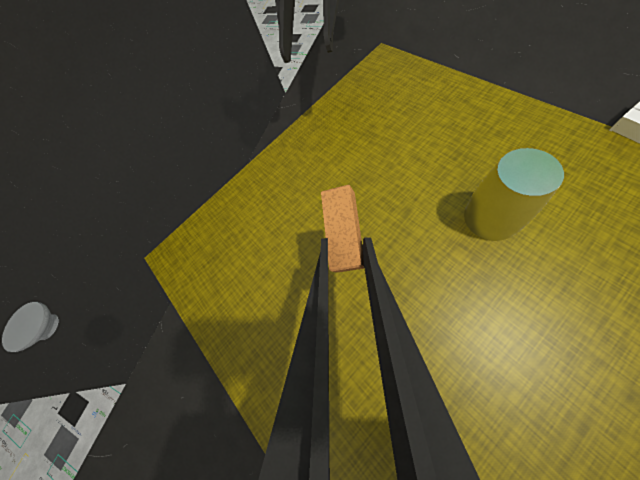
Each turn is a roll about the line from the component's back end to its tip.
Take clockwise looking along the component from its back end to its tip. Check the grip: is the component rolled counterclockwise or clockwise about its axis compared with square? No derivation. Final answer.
Counterclockwise
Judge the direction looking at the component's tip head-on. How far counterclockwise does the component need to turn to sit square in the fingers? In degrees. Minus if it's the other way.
+19
